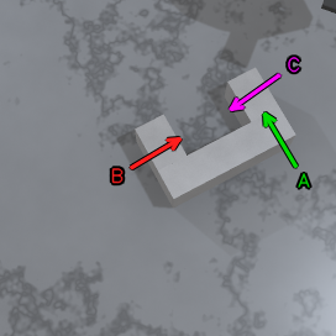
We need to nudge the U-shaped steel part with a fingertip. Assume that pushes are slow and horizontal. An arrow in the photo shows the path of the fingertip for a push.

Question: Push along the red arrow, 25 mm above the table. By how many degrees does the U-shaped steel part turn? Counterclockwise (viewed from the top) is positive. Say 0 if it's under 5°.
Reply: -11
